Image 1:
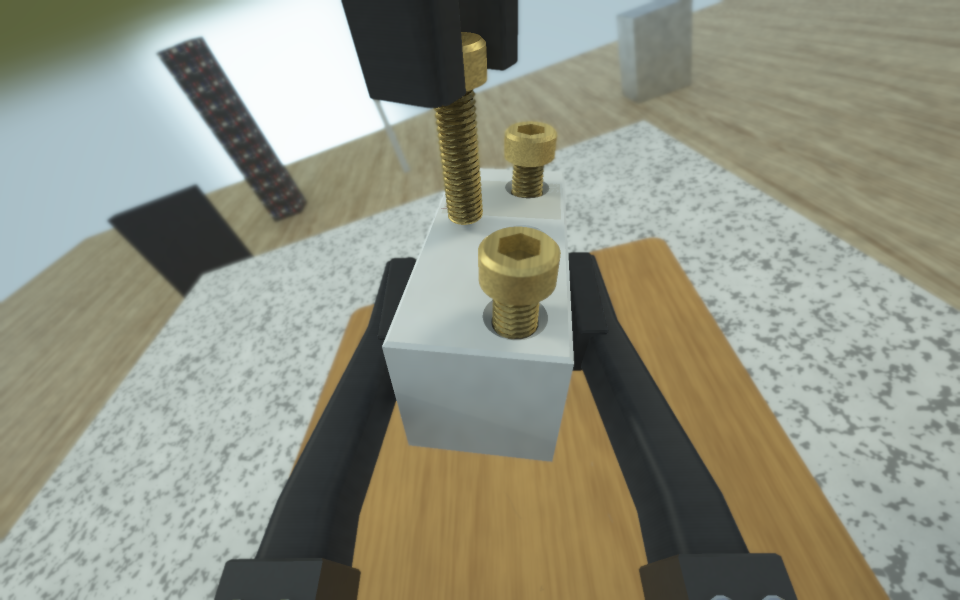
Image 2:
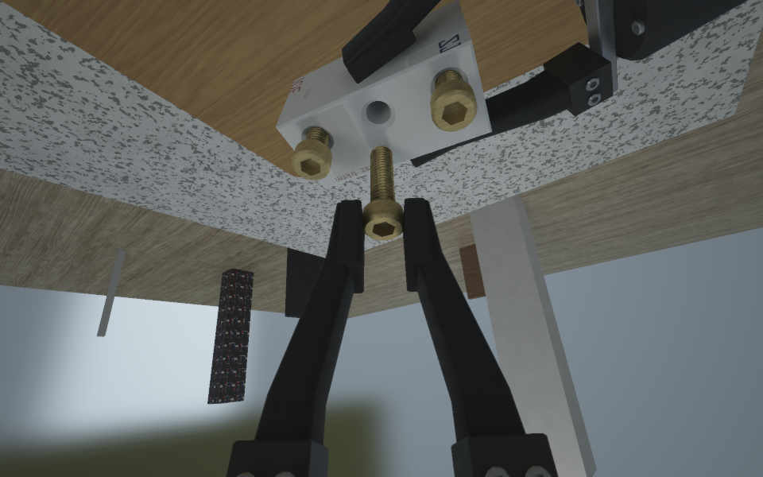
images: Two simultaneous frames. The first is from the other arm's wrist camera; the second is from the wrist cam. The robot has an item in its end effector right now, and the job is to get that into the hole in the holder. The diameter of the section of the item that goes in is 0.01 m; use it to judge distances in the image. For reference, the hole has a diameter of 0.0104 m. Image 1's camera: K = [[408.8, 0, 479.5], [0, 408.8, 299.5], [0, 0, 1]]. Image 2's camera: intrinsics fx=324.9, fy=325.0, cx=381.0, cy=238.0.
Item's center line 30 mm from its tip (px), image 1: (454, 103)
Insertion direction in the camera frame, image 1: [0.02, 0.74, 0.68]
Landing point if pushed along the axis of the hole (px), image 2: (381, 150)
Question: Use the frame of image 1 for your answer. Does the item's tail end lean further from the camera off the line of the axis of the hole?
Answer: No
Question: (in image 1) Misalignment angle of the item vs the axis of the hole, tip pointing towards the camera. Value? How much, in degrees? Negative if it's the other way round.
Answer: -2.0
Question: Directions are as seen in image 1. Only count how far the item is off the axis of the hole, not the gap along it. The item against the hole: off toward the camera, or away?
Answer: away
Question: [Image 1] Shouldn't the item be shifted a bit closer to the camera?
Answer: Yes
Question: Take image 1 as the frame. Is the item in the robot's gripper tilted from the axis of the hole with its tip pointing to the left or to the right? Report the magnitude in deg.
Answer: Right, 2.4°
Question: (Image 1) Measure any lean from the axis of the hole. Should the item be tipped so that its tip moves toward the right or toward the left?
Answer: Its tip should move toward the left.
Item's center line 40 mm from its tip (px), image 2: (383, 224)
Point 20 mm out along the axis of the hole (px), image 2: (376, 145)
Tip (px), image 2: (381, 154)
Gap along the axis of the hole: 2.6 mm
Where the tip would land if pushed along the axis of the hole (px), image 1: (466, 223)
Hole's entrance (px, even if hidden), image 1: (522, 239)
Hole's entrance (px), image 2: (378, 115)
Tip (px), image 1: (465, 215)
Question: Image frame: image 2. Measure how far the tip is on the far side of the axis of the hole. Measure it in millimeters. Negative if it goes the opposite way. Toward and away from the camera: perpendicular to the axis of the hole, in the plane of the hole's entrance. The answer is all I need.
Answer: 17.2
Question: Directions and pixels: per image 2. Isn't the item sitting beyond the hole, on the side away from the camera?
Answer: Yes
